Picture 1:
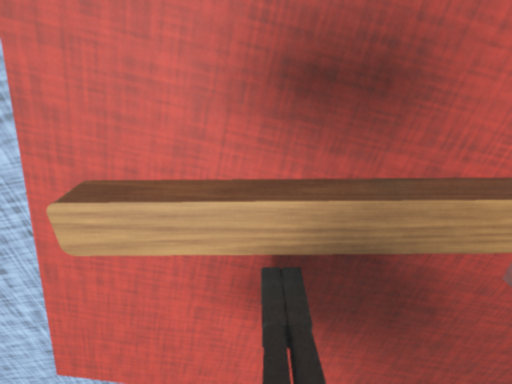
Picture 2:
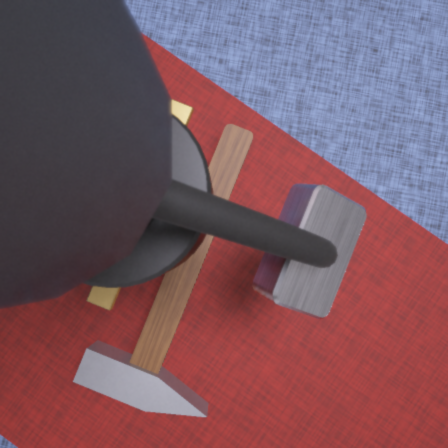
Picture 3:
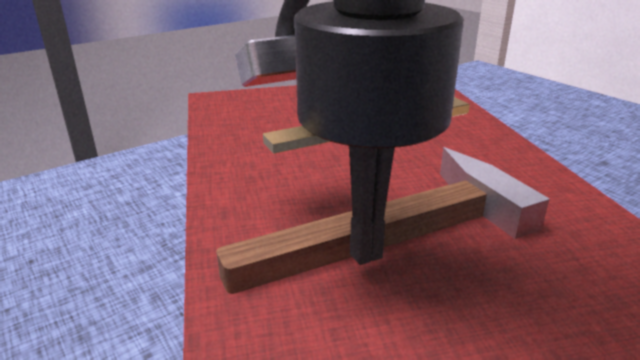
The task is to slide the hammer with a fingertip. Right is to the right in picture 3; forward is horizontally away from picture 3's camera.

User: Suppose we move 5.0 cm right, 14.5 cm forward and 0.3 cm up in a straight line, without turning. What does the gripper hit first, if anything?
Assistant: The hammer
